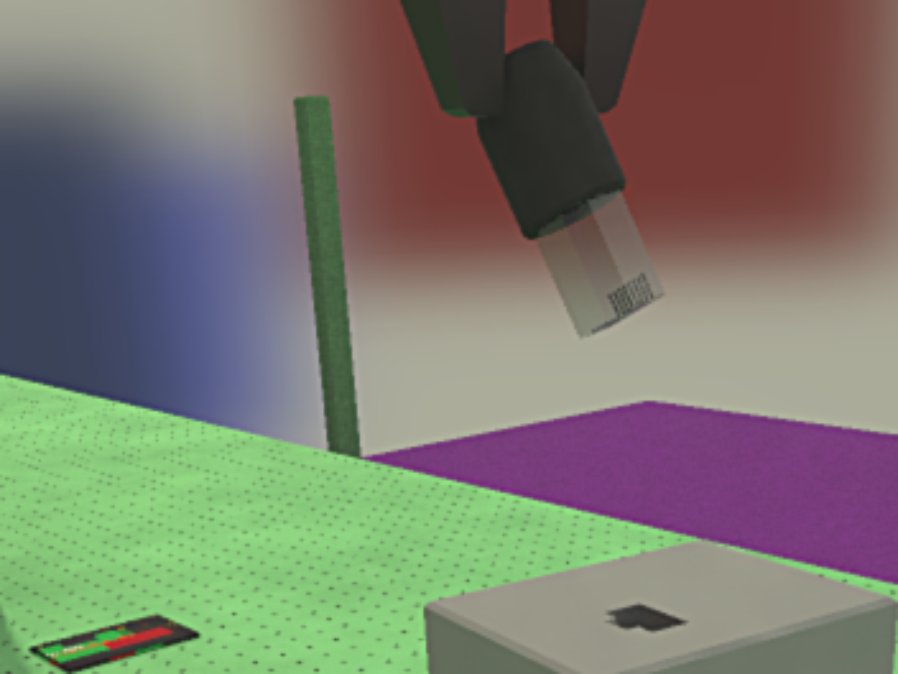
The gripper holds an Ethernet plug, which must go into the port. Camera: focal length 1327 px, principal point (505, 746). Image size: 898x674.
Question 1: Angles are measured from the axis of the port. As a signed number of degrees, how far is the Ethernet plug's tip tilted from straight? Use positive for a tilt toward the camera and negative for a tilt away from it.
+10°
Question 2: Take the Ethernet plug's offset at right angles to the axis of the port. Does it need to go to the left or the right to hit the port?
right
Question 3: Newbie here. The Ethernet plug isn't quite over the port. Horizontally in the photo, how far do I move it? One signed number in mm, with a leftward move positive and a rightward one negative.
-3 mm
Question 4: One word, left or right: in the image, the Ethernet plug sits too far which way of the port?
left
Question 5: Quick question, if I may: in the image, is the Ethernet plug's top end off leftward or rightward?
It is off 24° leftward.
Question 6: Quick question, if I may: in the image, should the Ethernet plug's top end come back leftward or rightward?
It should come back 24° rightward.
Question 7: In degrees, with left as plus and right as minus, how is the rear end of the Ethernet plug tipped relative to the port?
+24°
